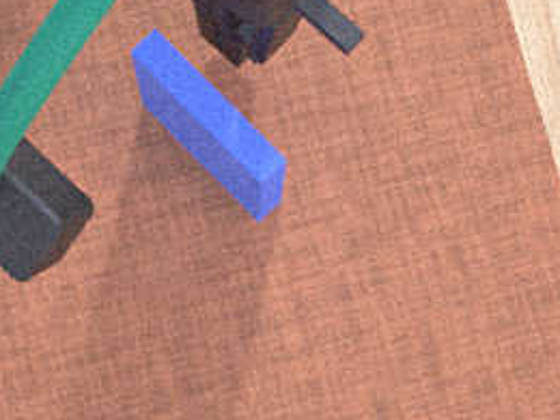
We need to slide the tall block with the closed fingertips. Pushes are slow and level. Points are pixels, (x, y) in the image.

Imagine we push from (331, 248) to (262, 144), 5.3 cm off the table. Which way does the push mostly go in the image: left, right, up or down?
up

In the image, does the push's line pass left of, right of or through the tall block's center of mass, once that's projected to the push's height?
Right of it

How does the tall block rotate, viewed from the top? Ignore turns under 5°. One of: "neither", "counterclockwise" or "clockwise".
counterclockwise
